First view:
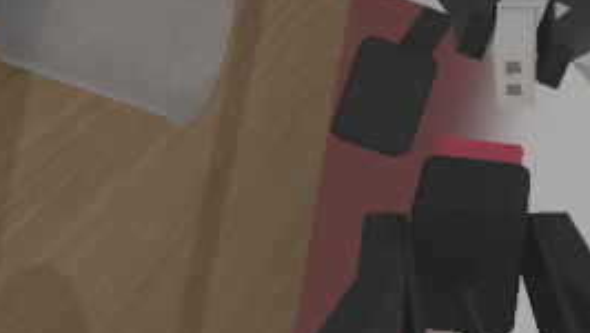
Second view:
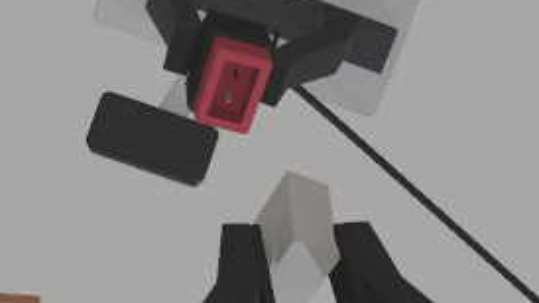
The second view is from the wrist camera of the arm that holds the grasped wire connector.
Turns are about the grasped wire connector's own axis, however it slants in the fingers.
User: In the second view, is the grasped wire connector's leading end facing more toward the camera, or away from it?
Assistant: Away
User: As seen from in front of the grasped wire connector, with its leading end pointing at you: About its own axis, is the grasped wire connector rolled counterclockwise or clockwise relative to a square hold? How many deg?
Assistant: Counterclockwise, 22.6°
